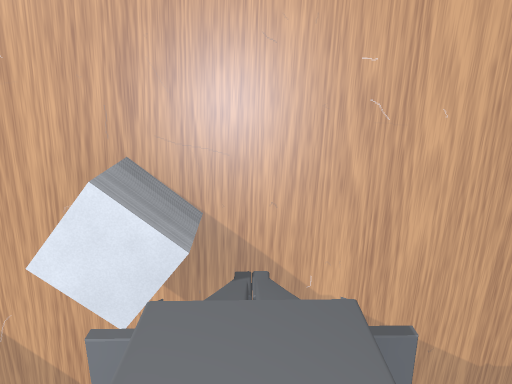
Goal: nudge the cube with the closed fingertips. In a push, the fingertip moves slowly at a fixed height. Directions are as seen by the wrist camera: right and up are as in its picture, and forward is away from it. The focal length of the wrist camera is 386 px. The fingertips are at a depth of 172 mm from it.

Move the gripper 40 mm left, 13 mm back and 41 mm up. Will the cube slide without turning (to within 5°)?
No
